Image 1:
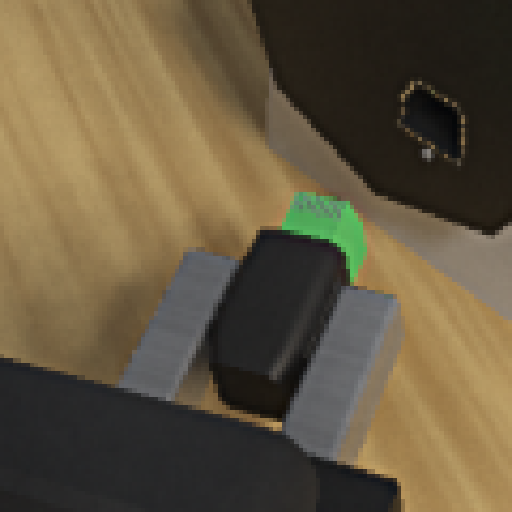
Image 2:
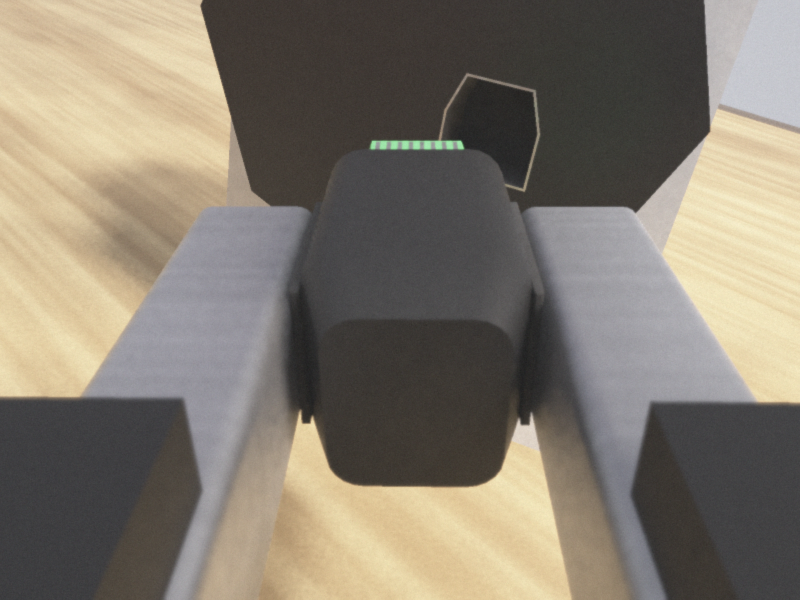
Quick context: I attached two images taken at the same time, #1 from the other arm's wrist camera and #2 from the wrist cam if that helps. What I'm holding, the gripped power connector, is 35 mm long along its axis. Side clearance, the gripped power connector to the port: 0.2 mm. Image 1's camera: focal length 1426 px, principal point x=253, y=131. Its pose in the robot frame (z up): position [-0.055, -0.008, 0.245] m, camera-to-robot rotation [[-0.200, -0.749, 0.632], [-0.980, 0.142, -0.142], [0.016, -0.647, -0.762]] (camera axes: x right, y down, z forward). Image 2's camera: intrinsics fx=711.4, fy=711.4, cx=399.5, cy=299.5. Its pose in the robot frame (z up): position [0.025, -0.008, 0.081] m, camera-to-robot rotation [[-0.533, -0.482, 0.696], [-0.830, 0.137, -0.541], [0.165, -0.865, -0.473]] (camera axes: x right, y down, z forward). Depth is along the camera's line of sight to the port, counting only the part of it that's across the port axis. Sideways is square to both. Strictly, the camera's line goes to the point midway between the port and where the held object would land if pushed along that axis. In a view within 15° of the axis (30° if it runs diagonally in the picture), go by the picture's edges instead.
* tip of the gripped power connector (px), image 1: x=327, y=219
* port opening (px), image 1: x=433, y=120
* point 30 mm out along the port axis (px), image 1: x=321, y=219
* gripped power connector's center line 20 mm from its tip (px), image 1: x=284, y=315
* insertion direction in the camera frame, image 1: [0.68, -0.55, 0.48]
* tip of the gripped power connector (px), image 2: x=416, y=198
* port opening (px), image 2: x=489, y=131
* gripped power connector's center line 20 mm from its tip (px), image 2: x=415, y=293
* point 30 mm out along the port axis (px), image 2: x=413, y=187
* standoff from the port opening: 28.3 mm
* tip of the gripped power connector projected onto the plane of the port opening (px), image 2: x=486, y=143
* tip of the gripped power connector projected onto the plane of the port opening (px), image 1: x=432, y=126

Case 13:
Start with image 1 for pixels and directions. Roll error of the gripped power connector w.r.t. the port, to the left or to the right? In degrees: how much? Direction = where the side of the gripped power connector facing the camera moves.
10° left

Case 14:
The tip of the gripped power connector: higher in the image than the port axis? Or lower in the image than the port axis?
lower

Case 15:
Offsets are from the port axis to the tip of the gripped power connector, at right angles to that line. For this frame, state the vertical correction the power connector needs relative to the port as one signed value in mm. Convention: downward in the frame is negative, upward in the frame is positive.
+0.7 mm

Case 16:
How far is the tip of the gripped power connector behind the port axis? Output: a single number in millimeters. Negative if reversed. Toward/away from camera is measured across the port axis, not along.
1.6

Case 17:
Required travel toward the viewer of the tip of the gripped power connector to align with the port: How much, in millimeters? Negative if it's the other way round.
1.6

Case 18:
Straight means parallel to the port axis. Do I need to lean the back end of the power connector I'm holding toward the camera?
No.

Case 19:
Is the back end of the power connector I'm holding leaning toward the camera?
Yes.

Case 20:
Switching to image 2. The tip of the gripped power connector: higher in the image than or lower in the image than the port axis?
lower
